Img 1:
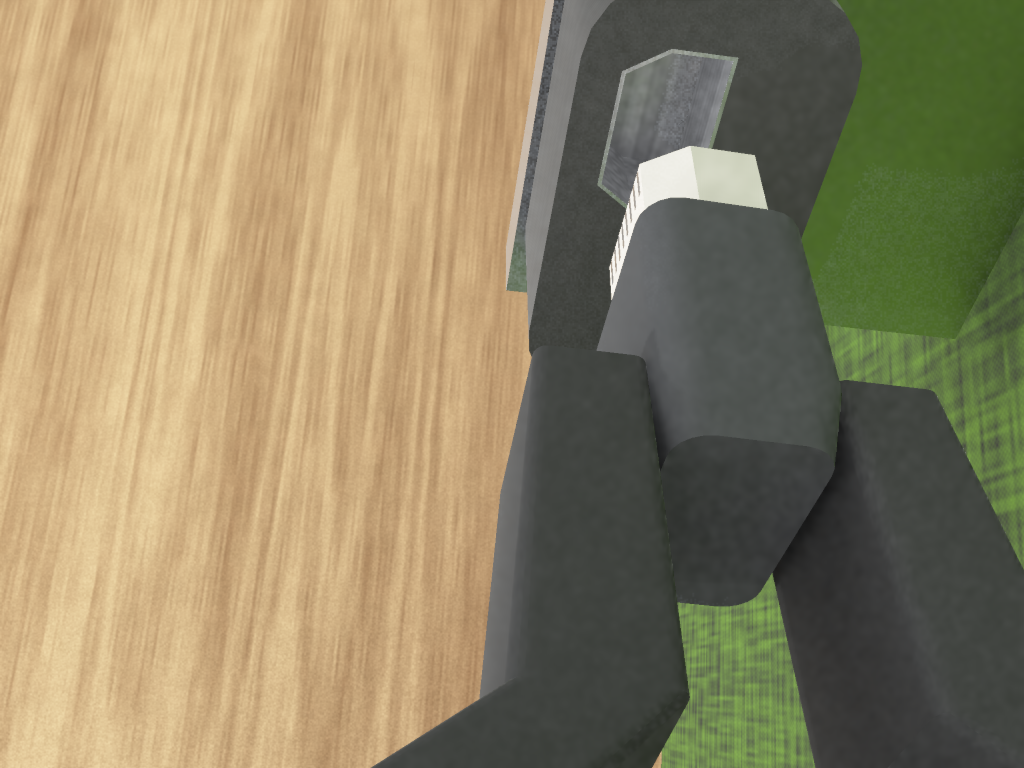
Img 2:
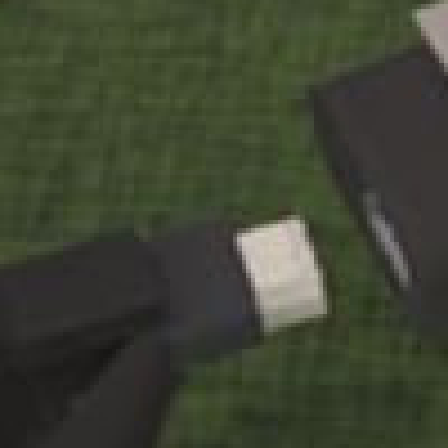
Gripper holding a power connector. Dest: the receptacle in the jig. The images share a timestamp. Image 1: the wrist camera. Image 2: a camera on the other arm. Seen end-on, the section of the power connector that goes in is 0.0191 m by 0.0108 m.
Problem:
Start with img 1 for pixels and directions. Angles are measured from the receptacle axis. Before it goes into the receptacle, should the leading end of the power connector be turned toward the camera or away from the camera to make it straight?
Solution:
away
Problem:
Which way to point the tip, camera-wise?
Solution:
Away from the camera.
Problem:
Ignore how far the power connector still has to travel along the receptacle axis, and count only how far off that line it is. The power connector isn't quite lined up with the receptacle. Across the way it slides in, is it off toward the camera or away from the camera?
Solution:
away
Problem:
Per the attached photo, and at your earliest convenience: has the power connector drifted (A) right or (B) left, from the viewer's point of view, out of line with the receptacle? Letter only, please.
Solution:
B
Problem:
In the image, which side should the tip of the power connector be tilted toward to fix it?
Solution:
Left
